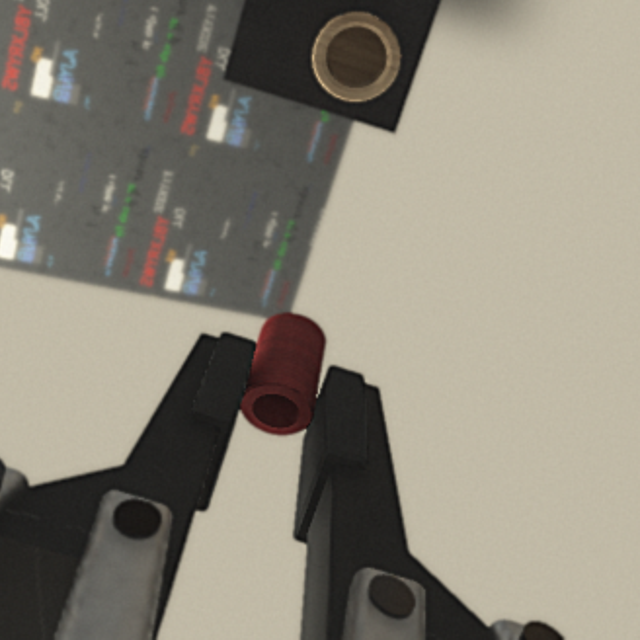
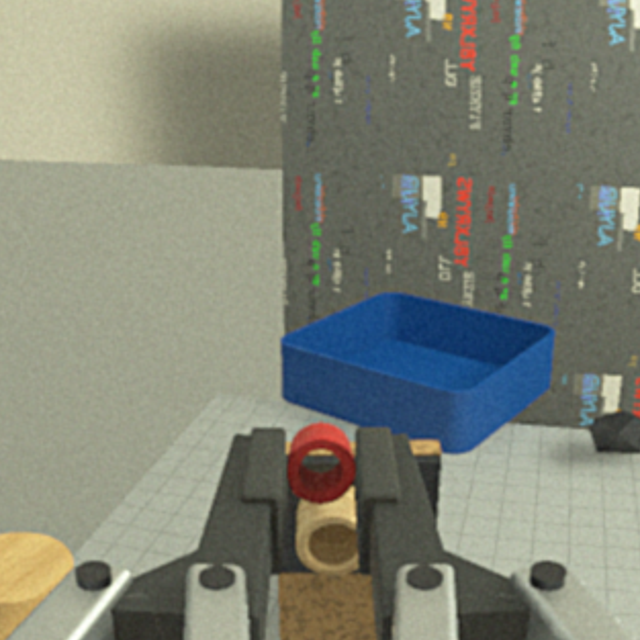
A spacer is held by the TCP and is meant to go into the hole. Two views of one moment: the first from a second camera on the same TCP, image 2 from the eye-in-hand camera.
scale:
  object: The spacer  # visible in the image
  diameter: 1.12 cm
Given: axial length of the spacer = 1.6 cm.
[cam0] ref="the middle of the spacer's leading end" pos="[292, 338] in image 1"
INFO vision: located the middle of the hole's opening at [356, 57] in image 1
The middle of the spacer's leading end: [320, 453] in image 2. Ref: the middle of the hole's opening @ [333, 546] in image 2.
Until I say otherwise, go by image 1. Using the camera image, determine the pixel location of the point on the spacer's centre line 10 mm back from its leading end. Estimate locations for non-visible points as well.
[282, 383]
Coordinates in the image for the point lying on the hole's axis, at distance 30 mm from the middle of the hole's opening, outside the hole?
[358, 72]
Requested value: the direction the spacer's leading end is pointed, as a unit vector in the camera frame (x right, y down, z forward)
[0.15, -0.51, 0.85]
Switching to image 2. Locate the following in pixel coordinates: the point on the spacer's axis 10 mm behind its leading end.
[320, 464]
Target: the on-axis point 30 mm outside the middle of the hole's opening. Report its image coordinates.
[335, 626]
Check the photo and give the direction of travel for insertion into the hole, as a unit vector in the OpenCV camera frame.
[0.00, -0.25, 0.97]
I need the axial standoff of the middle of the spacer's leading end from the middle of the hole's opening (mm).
35.6
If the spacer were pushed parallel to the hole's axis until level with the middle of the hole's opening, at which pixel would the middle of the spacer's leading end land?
[320, 374]
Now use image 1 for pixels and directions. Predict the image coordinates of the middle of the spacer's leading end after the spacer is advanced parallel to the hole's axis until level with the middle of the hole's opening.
[305, 263]
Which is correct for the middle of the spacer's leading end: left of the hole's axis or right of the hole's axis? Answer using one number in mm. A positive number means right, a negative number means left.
-10.1
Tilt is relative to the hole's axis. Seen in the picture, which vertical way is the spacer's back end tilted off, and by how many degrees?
Down, 17°
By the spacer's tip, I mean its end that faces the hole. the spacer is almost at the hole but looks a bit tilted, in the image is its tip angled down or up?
its tip is angled up.
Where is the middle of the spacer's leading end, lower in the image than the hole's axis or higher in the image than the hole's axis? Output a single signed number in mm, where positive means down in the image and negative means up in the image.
43.3
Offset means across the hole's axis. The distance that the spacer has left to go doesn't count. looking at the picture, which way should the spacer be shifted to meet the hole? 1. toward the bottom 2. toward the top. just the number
2
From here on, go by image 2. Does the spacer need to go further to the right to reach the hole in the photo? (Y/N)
Y
